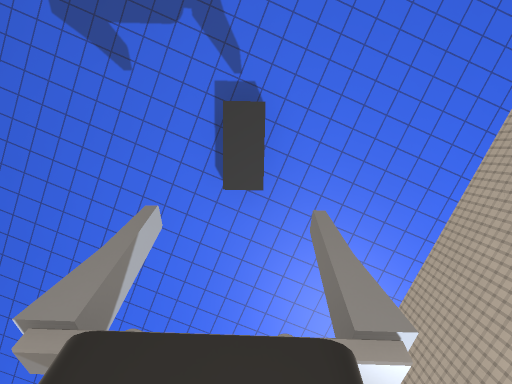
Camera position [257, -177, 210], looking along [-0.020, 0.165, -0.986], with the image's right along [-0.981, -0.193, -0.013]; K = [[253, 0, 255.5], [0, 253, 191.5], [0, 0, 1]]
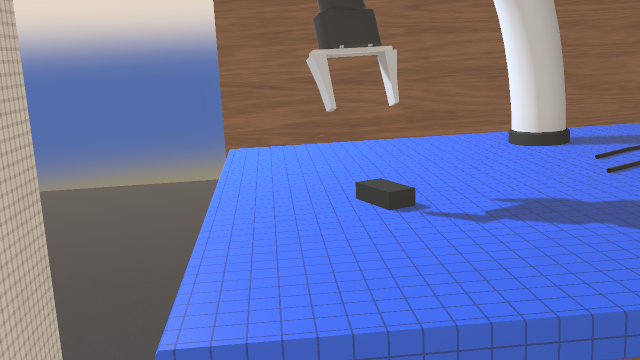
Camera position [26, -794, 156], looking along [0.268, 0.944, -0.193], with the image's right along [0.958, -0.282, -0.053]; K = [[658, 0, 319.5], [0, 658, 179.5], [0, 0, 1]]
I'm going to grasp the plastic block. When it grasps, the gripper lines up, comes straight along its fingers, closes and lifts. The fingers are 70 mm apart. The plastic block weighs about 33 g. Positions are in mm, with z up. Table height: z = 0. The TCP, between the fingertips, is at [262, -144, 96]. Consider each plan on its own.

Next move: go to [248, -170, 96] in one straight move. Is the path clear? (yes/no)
yes

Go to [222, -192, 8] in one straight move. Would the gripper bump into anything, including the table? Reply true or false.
true

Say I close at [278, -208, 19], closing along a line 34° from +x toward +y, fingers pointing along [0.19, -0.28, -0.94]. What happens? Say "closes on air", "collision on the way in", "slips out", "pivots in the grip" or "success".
slips out

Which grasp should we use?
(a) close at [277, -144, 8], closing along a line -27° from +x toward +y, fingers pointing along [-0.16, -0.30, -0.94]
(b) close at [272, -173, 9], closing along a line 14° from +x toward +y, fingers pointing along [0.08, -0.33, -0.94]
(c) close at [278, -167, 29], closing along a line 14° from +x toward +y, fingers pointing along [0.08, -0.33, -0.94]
(b)

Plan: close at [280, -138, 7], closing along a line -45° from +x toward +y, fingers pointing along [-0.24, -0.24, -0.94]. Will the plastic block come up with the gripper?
No.

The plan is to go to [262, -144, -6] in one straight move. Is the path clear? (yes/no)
no

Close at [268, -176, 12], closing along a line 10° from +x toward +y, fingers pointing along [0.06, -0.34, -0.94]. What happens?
It's held firmly, and lifts cleanly.

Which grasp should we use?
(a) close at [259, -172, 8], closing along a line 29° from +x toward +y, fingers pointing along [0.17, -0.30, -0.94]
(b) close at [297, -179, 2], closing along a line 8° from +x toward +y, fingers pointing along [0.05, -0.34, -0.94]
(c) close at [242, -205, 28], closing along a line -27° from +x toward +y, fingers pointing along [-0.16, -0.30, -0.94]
(a)

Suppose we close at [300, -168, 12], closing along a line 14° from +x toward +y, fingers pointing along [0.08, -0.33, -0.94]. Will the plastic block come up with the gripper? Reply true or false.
false

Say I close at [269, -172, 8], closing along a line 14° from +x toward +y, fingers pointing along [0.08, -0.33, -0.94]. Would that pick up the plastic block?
Yes.

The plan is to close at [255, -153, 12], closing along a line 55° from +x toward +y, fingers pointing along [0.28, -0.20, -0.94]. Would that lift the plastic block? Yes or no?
No

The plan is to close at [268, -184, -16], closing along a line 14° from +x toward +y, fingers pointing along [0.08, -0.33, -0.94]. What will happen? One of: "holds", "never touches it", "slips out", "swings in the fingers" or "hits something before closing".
hits something before closing
